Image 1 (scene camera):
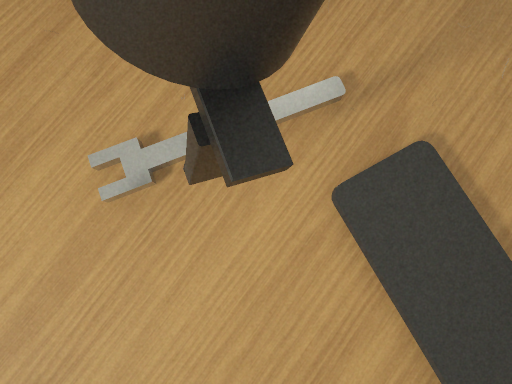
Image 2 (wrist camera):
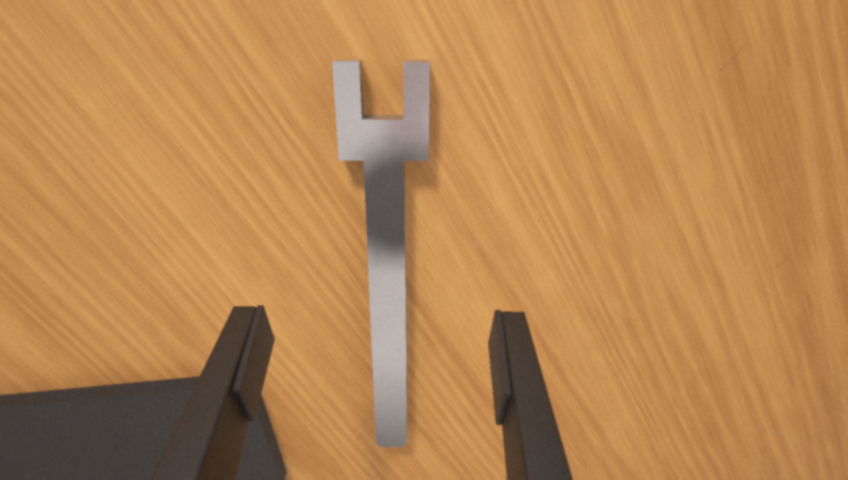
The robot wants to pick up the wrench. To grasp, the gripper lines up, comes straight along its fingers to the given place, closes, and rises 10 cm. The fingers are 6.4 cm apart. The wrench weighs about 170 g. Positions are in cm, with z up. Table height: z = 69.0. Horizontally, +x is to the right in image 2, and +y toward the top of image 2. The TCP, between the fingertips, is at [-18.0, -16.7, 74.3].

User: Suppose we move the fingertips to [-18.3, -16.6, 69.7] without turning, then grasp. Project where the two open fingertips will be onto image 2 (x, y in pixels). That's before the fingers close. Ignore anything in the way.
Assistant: [296, 247] and [468, 251]

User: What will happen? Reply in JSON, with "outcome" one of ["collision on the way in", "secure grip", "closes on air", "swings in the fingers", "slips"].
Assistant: {"outcome": "secure grip"}

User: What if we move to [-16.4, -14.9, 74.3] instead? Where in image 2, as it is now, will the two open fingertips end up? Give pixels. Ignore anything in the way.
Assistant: [319, 268] and [551, 273]

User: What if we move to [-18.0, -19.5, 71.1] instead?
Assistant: [304, 334] and [475, 337]
